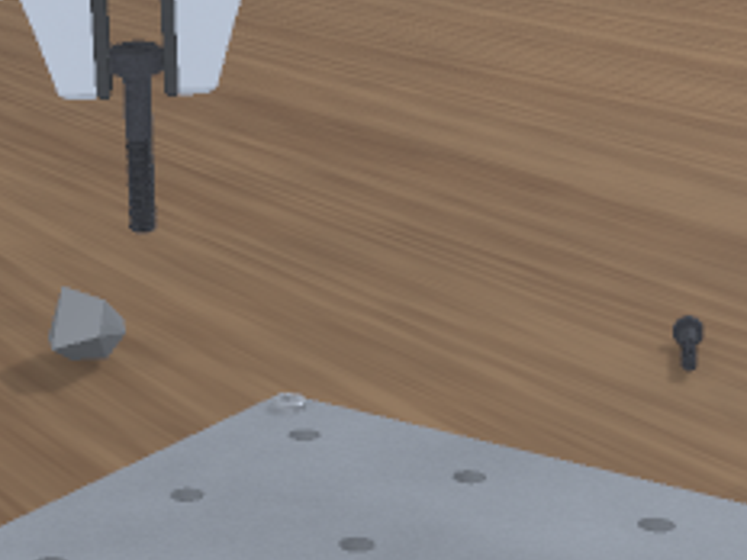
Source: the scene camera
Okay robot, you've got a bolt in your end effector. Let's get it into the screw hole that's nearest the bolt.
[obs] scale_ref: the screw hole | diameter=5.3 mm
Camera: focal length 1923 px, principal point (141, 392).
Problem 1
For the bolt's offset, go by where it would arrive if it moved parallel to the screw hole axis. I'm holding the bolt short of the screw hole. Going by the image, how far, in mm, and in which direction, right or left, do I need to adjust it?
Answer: 5 mm, right

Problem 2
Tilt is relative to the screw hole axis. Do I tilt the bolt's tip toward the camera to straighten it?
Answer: Yes.

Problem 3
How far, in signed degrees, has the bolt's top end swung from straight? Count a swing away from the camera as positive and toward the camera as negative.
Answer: -6°
